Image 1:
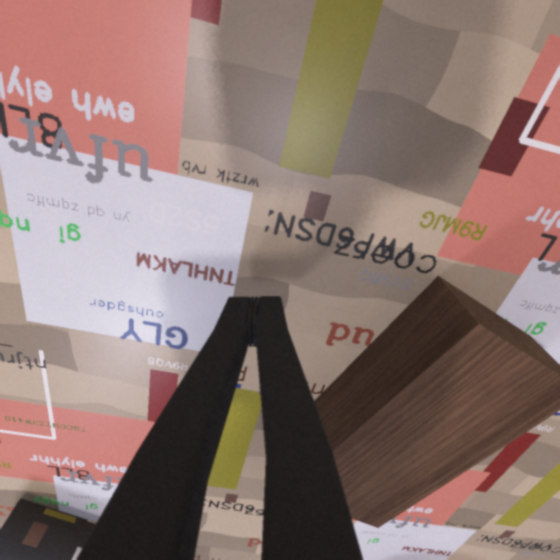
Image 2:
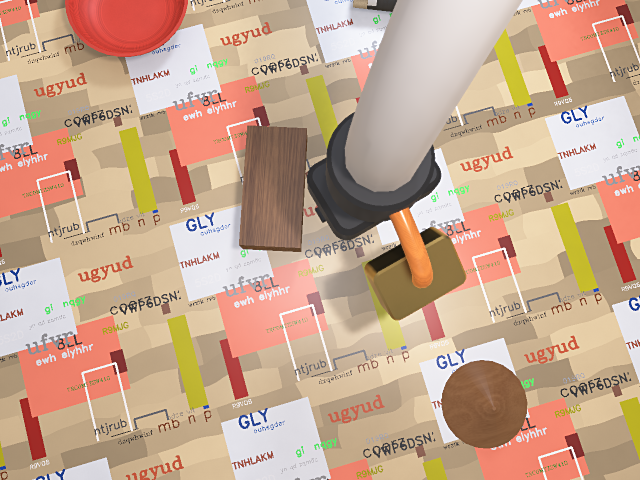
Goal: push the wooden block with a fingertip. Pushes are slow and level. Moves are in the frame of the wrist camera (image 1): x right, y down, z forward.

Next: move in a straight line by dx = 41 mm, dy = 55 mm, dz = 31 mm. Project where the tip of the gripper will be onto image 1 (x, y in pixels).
(353, 428)

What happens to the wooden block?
It slides, and turns counterclockwise by about 25° (seen from above).

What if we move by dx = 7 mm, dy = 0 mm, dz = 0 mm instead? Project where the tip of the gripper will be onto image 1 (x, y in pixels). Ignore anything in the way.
(275, 307)

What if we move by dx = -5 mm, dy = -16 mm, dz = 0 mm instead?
(240, 262)

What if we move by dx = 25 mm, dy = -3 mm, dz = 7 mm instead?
(325, 297)

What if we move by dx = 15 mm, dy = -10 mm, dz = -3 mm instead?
(298, 278)
